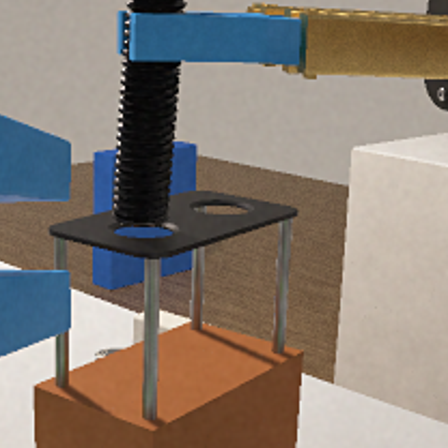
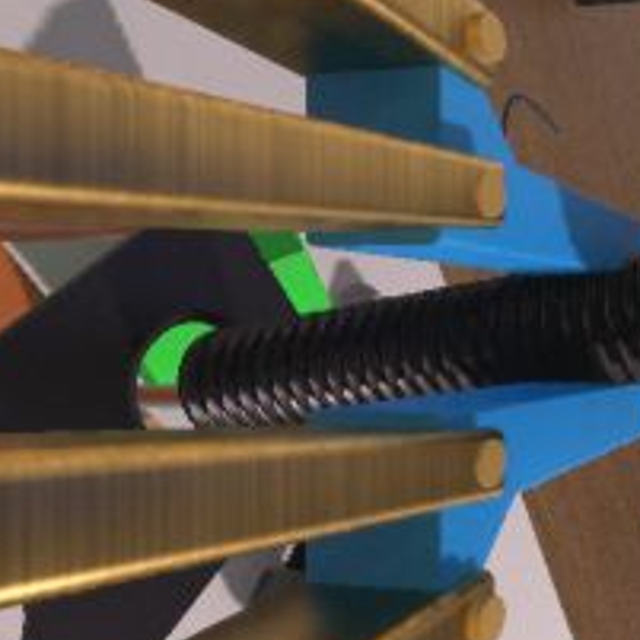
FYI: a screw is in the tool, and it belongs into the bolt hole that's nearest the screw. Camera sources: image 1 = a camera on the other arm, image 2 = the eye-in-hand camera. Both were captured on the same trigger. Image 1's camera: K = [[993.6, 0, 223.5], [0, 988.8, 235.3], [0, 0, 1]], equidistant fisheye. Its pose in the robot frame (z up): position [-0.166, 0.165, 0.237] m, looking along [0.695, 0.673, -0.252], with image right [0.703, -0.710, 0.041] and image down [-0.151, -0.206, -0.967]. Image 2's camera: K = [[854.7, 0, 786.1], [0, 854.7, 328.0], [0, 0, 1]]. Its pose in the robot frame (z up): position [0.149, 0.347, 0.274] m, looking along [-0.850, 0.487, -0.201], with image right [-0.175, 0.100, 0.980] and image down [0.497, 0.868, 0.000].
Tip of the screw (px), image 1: [139, 217]
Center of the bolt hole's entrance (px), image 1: [143, 228]
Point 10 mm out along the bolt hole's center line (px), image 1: [144, 200]
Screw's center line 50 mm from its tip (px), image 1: [150, 76]
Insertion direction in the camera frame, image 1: [-0.04, 0.97, 0.25]
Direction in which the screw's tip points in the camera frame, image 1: [-0.10, 0.92, 0.38]
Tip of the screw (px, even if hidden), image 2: [228, 386]
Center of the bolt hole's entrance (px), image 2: [201, 386]
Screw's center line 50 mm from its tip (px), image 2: [500, 342]
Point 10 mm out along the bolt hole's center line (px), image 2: [253, 387]
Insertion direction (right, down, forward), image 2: [-0.98, 0.00, 0.20]
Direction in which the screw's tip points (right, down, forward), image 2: [-0.96, 0.15, 0.22]
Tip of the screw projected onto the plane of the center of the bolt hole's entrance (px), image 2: [208, 386]
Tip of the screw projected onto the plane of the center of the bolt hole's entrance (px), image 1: [139, 228]
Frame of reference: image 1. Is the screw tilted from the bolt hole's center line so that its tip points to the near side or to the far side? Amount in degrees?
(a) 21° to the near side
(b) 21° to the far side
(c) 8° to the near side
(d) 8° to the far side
d
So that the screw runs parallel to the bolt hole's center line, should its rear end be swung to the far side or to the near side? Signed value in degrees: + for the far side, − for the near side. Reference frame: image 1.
+8
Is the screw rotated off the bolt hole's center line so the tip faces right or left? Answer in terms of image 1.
Left
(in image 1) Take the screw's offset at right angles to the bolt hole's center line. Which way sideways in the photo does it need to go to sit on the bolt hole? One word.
right
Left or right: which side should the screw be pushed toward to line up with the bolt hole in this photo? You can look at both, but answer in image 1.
right
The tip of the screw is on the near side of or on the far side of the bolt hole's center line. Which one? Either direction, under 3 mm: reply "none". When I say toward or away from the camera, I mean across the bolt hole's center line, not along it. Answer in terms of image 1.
none
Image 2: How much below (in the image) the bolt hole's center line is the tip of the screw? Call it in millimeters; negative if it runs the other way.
-0.1
